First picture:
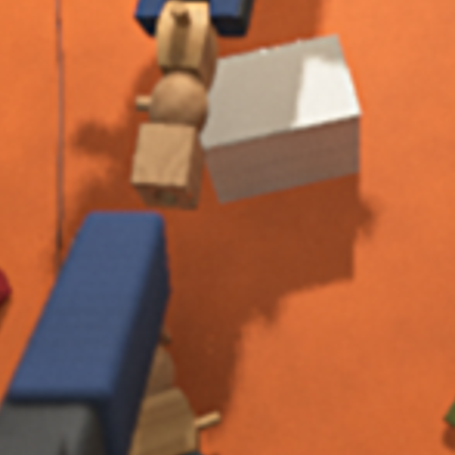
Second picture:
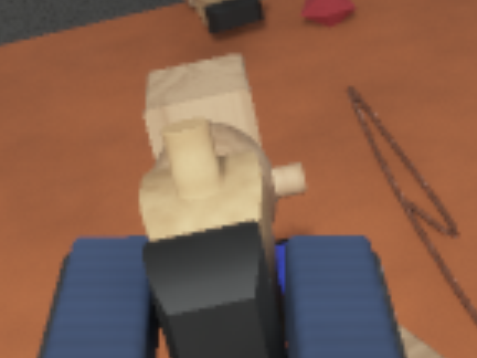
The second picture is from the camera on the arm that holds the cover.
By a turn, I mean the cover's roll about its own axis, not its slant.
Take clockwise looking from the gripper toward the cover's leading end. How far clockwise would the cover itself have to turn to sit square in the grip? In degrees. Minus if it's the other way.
12
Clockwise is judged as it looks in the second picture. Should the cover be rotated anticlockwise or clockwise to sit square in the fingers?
clockwise
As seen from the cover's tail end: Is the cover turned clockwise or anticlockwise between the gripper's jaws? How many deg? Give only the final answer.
12° anticlockwise
